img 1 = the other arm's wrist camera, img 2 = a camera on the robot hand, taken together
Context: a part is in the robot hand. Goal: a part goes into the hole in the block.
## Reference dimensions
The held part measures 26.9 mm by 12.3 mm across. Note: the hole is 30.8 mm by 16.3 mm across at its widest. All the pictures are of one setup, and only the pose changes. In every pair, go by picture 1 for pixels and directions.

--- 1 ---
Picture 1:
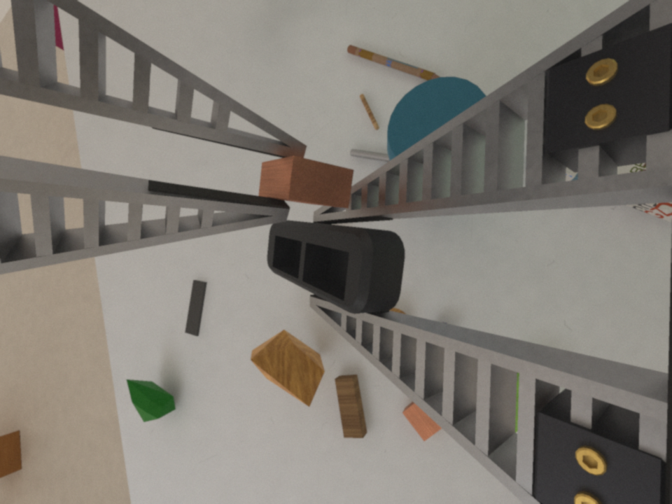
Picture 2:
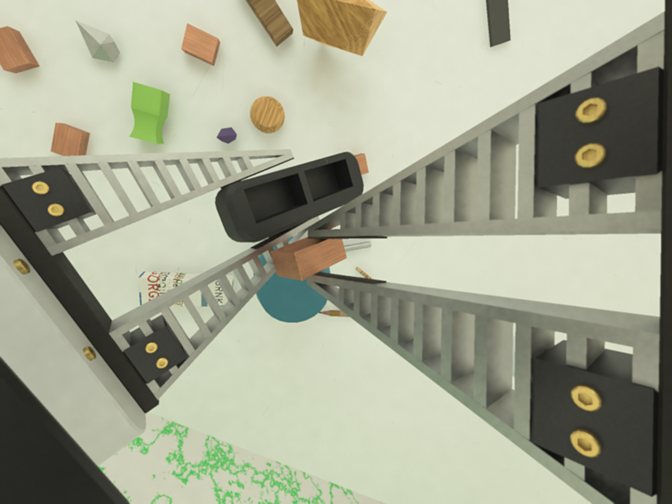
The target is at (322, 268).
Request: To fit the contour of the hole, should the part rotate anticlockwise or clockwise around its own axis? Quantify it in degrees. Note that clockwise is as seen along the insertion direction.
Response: Anticlockwise, 3°
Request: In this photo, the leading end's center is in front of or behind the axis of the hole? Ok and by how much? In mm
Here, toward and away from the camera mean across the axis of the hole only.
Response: In front, 2 mm
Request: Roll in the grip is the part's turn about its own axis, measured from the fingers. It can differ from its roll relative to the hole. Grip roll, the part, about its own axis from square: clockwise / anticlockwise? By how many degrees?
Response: Anticlockwise, 20°
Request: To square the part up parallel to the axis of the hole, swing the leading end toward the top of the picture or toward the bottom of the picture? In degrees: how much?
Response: 0°
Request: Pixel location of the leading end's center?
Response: (329, 188)
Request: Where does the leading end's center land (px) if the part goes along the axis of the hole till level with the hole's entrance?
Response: (333, 189)
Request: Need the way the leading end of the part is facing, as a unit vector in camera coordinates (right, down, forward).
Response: [0.85, 0.05, 0.53]

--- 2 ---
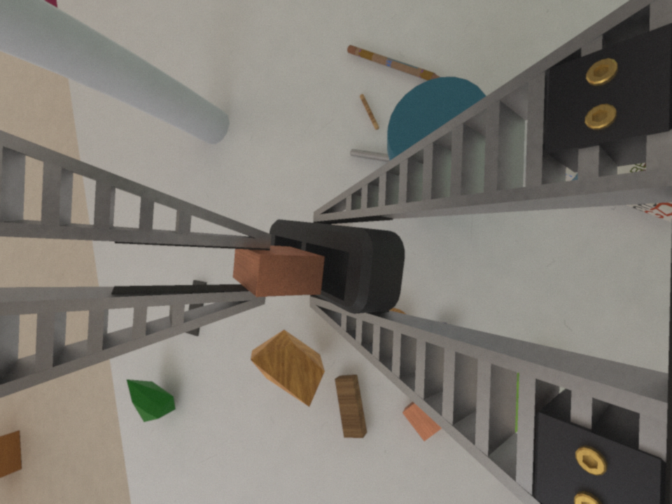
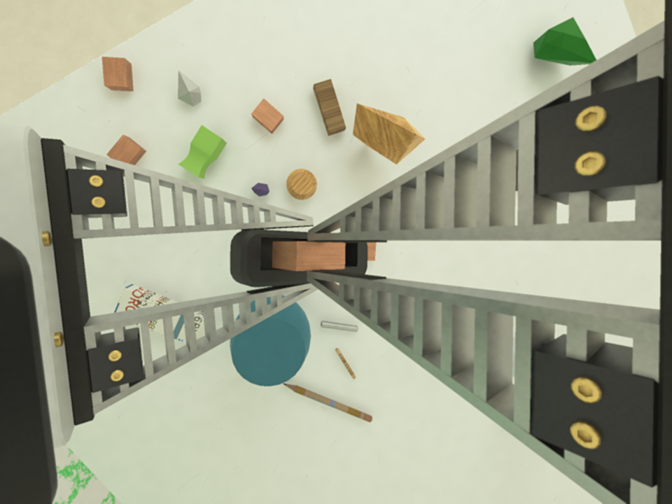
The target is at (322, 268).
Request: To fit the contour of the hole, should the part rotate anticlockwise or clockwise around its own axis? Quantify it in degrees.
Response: 0°
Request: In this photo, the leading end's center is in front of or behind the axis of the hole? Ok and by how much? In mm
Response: 0 mm
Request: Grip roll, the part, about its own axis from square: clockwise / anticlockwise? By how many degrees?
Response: 0°
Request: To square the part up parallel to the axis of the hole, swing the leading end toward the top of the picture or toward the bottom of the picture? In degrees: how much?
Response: 0°
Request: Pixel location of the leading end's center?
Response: (304, 268)
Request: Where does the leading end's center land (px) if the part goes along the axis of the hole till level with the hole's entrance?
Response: (322, 268)
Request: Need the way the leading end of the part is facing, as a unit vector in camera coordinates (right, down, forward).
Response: [0.85, 0.05, 0.53]

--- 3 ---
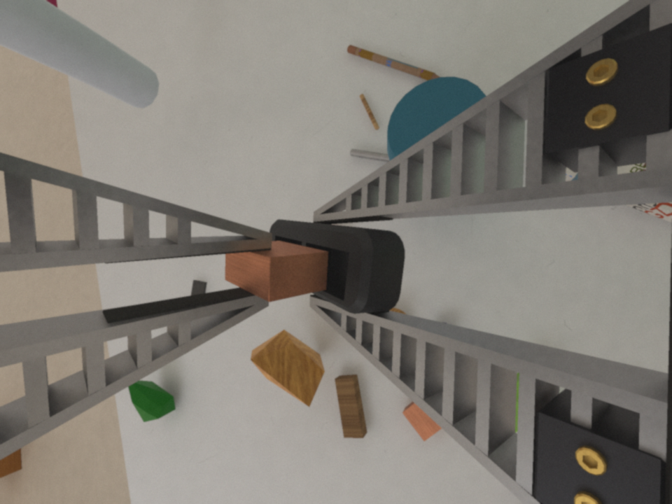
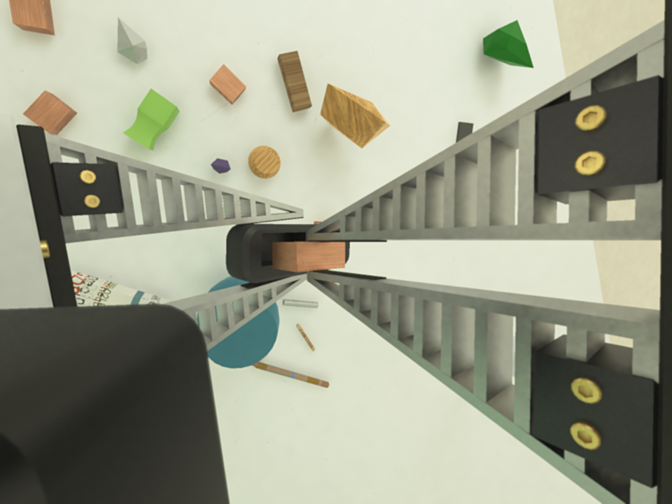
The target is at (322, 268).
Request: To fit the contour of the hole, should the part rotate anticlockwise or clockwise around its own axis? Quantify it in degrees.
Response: Anticlockwise, 1°
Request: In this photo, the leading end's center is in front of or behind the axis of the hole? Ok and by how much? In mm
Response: In front, 2 mm
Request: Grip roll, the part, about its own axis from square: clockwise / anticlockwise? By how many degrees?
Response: Anticlockwise, 2°
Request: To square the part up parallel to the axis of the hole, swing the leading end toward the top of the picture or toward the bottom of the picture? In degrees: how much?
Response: Down, 7°
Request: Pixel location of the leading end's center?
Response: (301, 263)
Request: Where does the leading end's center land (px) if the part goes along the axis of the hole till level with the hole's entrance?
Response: (325, 263)
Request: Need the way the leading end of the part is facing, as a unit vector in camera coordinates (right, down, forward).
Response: [0.72, -0.06, 0.69]

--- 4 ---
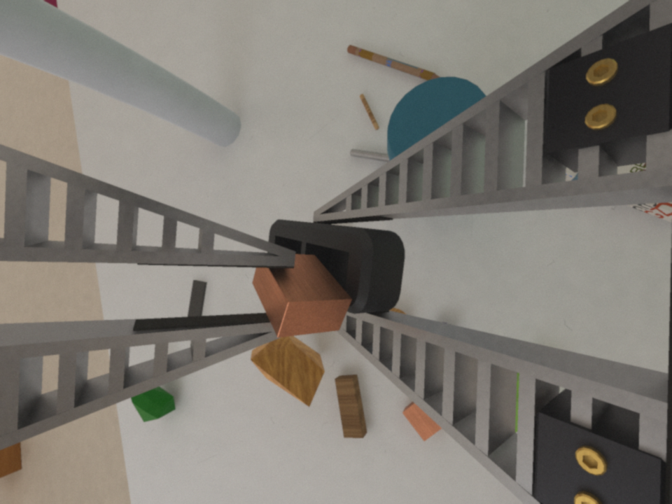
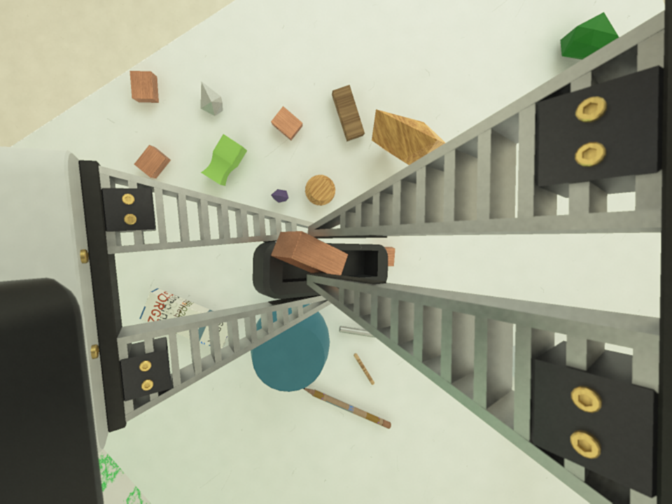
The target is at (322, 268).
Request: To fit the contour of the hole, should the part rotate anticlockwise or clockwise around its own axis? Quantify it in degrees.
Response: Anticlockwise, 22°
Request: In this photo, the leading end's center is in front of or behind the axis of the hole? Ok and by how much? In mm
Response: In front, 7 mm
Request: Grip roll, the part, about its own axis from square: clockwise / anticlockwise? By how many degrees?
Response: Clockwise, 22°
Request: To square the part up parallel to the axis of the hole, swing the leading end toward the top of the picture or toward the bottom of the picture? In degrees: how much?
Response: 0°
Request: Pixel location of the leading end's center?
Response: (326, 289)
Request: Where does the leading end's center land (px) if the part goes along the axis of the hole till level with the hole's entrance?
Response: (332, 289)
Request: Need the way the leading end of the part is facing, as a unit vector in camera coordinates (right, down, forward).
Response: [0.83, 0.06, 0.55]
